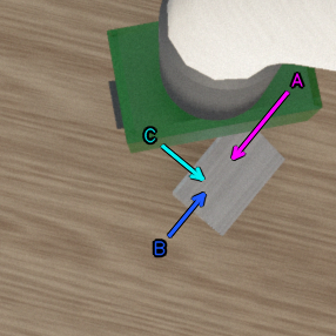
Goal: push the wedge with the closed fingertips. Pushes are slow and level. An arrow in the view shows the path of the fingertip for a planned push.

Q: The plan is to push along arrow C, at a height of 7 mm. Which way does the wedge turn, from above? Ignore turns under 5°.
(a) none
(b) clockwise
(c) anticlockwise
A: c
